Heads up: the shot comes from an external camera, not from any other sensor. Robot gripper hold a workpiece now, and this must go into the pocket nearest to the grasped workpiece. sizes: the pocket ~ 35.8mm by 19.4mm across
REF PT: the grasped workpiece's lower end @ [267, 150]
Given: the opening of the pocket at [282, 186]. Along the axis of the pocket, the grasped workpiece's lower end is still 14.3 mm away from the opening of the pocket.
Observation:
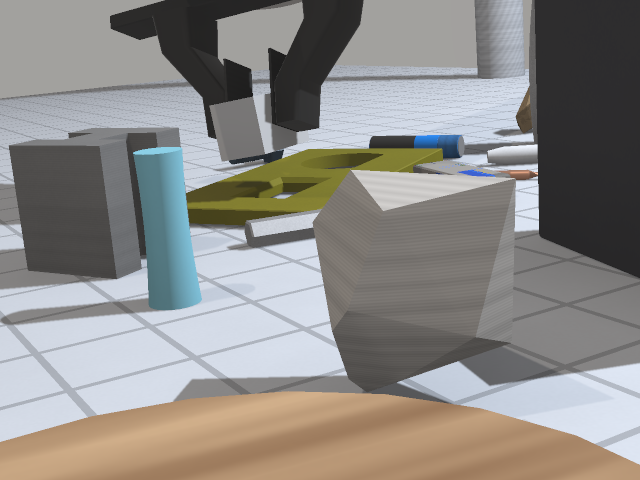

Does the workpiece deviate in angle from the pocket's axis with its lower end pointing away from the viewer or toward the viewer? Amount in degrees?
toward, 5°

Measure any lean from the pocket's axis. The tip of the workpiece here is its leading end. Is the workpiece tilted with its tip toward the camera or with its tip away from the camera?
It's tilted 5° with its tip toward the camera.

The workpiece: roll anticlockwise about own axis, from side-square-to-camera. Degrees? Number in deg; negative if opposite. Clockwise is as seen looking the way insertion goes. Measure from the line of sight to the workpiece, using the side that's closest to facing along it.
-31

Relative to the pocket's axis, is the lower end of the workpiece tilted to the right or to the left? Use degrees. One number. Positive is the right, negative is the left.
7

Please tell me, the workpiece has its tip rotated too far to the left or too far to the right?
Too far to the right.

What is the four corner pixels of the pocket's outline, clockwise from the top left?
[236, 196], [282, 177], [326, 178], [282, 197]

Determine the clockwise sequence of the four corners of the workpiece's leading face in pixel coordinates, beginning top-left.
[221, 161], [268, 147], [309, 140], [265, 154]

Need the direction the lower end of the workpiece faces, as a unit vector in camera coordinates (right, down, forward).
[0.20, 0.97, 0.16]

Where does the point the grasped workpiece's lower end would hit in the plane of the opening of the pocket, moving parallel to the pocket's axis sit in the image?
[270, 188]

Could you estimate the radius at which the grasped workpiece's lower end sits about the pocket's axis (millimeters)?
5 mm
